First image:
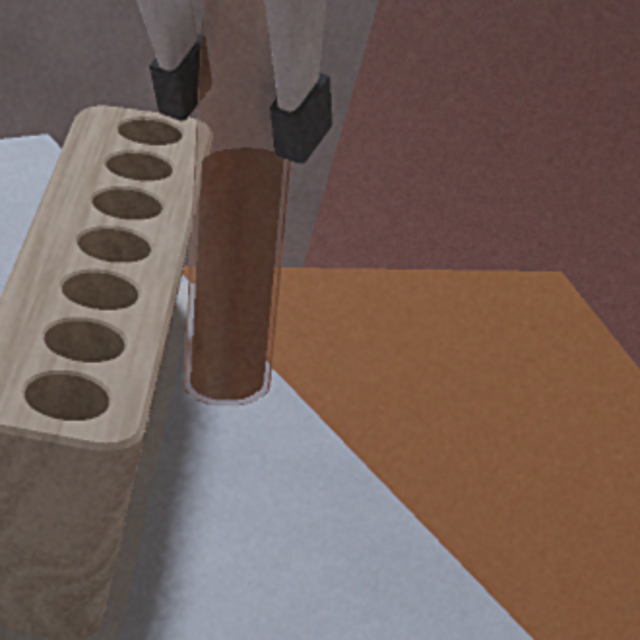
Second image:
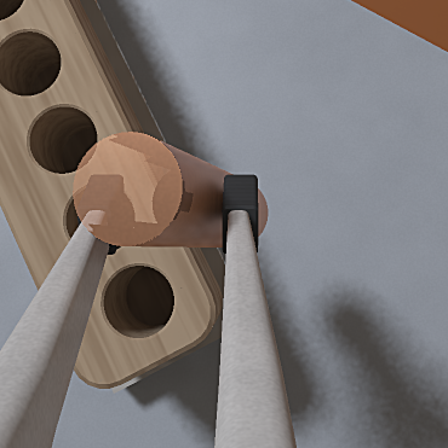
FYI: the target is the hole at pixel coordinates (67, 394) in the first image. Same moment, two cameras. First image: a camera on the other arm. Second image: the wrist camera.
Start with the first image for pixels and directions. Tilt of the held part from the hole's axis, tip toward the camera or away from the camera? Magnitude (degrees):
toward, 4 degrees

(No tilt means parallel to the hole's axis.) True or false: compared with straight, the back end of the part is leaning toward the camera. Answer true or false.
false

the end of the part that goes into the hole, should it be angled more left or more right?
left

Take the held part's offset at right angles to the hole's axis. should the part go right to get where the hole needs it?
no

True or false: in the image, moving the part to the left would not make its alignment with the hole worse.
True

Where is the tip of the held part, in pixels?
[226, 388]

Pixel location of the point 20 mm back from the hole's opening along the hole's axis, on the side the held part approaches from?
[79, 322]

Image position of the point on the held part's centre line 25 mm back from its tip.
[233, 291]

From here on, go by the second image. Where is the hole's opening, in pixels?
[138, 301]

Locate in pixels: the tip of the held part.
[234, 213]

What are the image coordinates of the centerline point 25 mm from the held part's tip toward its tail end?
[216, 208]

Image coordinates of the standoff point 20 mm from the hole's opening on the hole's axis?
[128, 305]

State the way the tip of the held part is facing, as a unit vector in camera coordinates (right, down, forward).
[0.17, 0.19, 0.97]

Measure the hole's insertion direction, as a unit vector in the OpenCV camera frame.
[0.00, 0.20, 0.98]

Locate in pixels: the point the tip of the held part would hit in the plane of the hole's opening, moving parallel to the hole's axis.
[235, 213]

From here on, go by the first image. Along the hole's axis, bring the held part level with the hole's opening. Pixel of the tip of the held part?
[223, 399]
